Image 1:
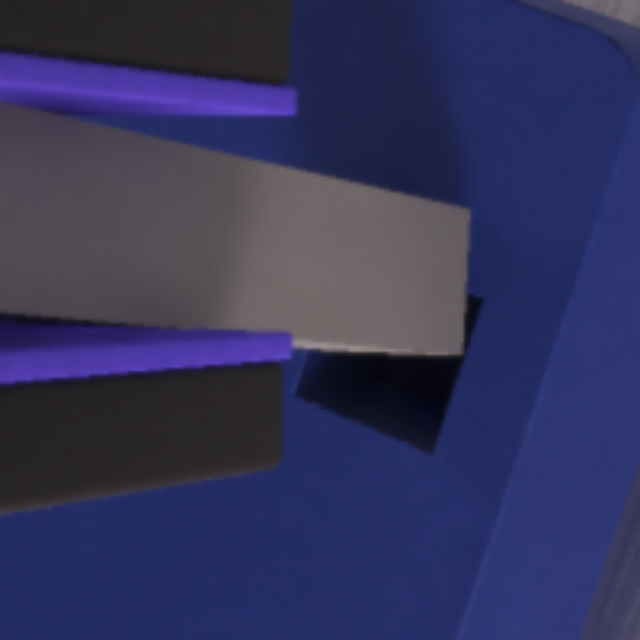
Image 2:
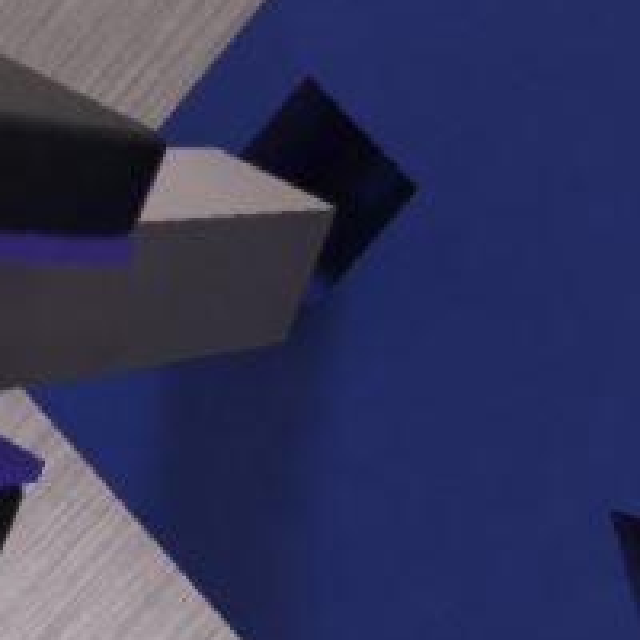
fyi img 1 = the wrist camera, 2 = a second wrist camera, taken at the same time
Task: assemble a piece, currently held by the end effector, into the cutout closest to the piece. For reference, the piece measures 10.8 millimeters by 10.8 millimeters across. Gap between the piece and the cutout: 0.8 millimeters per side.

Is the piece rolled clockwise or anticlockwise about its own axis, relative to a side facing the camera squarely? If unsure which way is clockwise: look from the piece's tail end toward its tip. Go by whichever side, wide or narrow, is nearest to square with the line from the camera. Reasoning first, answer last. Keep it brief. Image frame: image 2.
Across its tip, its midline runs from (225, 310) to (276, 177)
Square to the camera, that would run from (257, 317) to (243, 171)
So it's rolled about 29° clockwise
So: Clockwise
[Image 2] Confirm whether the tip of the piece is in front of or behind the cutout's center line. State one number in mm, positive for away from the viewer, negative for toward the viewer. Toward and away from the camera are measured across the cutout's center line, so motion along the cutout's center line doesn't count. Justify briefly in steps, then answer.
Image 2: tip at (250, 244), cutout at (309, 193)
Image 1: tip at (400, 280), cutout at (386, 347)
Let g be the gap along the axis, d the offset away from image 2's camera, and s the offset downward in image 2
s ≈ 4.3 mm
In image 2 it looks 3.8 mm out along the axis: 0.44 g + 0.9 d - 0.02 s = 3.8
In image 1 it looks -1.6 mm out along the axis: 0.44 g - 0.88 d + 0.17 s = -1.6
Solving: g = 1.7 mm, d = 3.5 mm
So: +3.5
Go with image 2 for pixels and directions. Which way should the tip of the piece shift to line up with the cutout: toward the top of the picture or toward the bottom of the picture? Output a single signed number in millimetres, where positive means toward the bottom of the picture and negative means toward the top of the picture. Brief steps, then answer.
Tip at (250, 244), cutout at (309, 193)
Gap along the axis ≈ 1.8 mm
Pushed straight in, it lands at (261, 245)
Its miss has a component of 57.5 px toward the bottom of the picture
Scale that way ≈ 13.43 px/mm
Offset = 57.5 / 13.43 = 4.3 mm
So: -4.3
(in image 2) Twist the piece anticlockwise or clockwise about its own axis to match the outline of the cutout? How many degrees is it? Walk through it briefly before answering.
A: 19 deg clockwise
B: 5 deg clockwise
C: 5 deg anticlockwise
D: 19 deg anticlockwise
Across its tip, its midline runs from (225, 310) to (276, 177)
Matched to the cutout, that would run from (208, 297) to (294, 191)
So it's rolled about 19° anticlockwise
So: A
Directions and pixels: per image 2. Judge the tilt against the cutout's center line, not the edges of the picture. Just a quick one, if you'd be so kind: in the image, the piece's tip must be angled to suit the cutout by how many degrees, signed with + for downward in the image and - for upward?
+5°
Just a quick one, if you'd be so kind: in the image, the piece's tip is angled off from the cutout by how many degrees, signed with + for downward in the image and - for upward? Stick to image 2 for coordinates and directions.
-5°
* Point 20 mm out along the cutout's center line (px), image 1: (257, 361)
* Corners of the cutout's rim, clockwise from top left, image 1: (341, 242), (481, 299), (431, 453), (293, 394)
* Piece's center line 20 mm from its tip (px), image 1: (268, 260)
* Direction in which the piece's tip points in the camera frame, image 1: [0.37, 0.08, 0.92]
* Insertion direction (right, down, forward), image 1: [0.36, -0.01, 0.93]
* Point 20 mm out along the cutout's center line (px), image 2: (180, 174)
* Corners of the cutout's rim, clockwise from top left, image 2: (308, 76), (418, 189), (310, 311), (205, 198)
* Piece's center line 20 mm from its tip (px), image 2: (108, 258)
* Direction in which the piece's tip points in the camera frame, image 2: [0.42, -0.07, 0.90]
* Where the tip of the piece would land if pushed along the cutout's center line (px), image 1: (410, 280)
